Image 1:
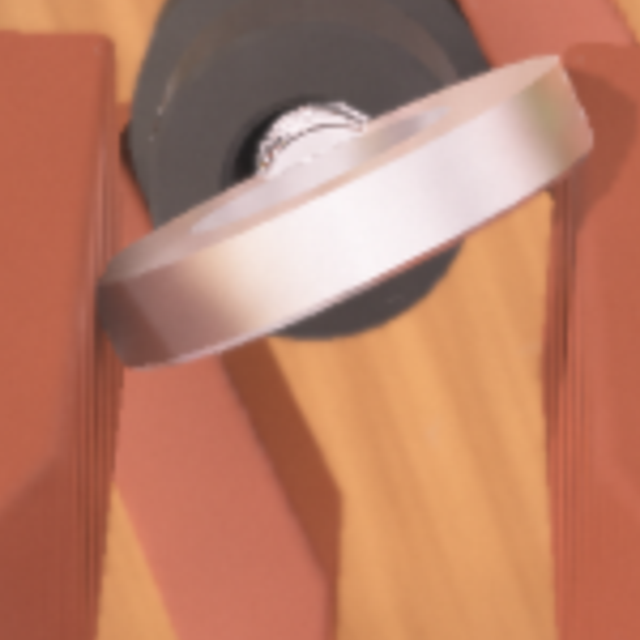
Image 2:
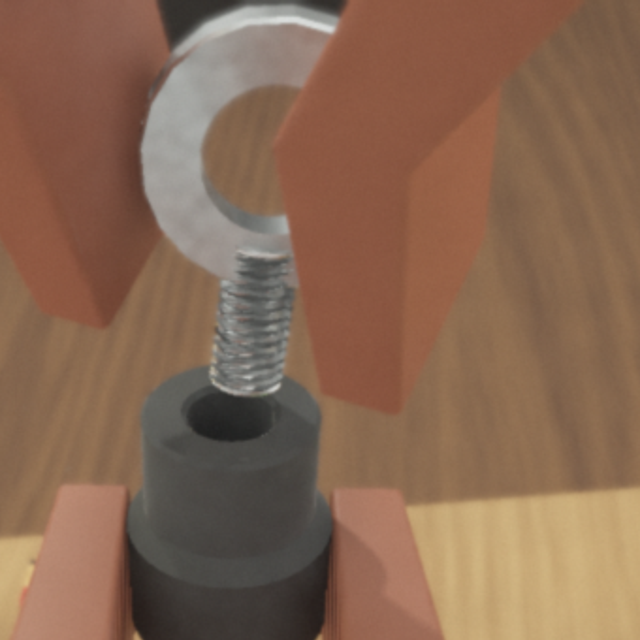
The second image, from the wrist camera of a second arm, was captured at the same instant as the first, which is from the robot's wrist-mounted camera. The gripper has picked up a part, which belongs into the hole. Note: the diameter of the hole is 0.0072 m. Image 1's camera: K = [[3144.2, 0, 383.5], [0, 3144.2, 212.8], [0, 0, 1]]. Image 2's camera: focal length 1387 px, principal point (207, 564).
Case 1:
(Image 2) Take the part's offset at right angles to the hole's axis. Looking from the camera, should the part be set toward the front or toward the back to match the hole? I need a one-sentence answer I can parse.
It should be set toward the front.

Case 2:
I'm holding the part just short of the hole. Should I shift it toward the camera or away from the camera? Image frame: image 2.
I should shift it toward the camera.

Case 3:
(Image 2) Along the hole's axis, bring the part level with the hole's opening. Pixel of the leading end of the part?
(244, 405)

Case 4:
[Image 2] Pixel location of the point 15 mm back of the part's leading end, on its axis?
(268, 200)

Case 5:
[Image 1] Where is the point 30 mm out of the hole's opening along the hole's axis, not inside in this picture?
(301, 390)

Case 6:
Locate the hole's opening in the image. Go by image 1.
(311, 185)

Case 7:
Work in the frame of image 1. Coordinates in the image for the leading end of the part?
(325, 169)

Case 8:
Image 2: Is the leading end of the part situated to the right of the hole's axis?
Yes

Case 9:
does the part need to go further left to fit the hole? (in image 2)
yes

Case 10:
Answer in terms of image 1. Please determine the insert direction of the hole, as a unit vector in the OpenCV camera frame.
[-0.01, -0.25, 0.97]

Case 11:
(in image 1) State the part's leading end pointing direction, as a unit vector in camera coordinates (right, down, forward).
[-0.05, -0.10, 0.99]

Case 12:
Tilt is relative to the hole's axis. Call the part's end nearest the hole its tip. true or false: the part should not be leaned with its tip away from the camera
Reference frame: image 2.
false

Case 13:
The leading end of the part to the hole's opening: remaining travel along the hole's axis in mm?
2.4 mm

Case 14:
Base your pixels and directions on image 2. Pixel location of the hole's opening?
(231, 411)

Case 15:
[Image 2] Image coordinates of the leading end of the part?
(245, 380)

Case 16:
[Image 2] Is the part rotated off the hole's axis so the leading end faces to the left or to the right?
Left

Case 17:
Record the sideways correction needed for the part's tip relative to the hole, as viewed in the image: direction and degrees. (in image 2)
Right, 5.6°

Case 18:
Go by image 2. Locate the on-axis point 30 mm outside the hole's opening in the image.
(236, 42)

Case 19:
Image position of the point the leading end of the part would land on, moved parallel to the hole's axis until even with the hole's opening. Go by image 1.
(325, 156)

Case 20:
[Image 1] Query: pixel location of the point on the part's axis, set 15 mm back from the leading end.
(336, 203)

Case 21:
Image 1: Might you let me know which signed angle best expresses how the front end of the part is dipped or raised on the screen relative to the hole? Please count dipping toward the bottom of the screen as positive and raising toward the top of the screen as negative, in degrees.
+8.6°
